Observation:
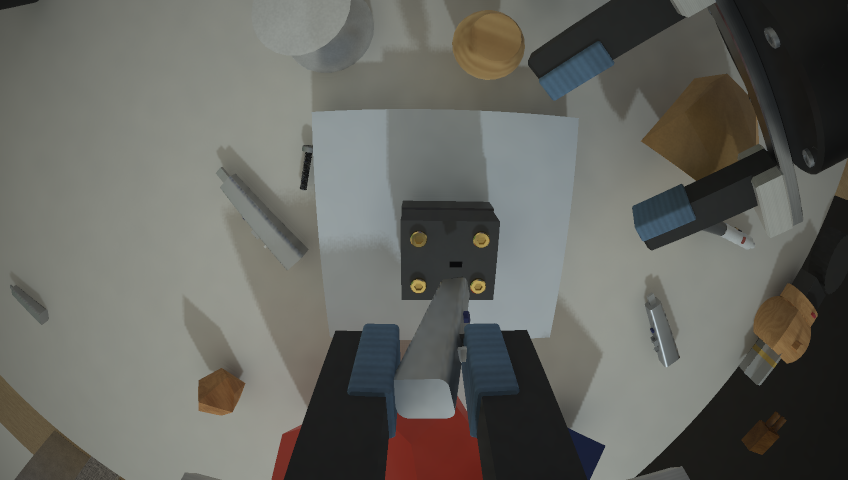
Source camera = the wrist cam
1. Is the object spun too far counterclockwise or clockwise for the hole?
Counterclockwise

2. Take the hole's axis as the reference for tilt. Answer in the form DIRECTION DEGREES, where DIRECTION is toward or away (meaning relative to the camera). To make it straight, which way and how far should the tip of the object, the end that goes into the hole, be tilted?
toward 3

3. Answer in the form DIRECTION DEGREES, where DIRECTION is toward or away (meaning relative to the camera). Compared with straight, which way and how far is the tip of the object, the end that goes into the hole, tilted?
away 3

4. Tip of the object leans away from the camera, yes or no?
Yes

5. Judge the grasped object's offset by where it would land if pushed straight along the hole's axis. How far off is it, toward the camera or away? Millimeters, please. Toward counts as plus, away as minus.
-1.3 mm

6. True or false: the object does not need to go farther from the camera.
True

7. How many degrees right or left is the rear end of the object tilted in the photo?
11° left.

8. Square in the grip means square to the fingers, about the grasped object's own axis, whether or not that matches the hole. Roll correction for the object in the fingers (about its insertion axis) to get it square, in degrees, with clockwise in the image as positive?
12°

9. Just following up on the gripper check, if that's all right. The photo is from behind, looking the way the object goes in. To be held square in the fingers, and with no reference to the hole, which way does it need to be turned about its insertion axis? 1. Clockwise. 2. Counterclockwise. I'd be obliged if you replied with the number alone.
1
